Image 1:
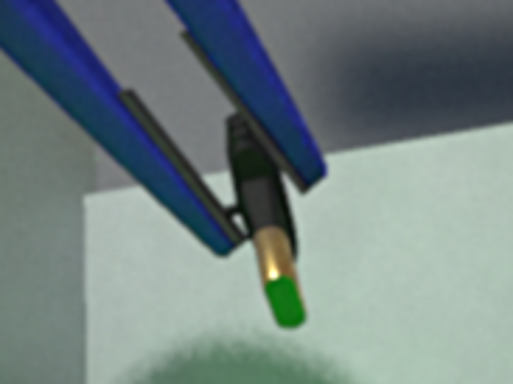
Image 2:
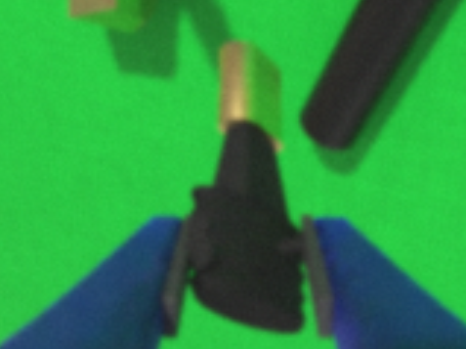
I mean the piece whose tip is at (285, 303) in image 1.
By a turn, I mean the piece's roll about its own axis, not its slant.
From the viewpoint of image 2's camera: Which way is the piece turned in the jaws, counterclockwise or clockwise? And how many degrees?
counterclockwise, 26°
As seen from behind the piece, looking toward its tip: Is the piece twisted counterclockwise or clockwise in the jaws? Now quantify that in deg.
counterclockwise, 26°
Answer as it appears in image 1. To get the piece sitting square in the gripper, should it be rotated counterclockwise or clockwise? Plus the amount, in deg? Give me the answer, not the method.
counterclockwise, 26°
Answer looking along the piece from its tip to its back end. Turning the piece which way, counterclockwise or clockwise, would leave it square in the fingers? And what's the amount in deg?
counterclockwise, 26°
